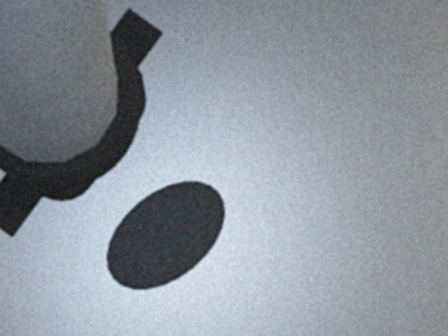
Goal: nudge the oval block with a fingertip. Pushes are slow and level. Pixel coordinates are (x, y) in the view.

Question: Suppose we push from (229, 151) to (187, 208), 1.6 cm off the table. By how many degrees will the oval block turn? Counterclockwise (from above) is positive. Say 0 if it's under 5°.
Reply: 0
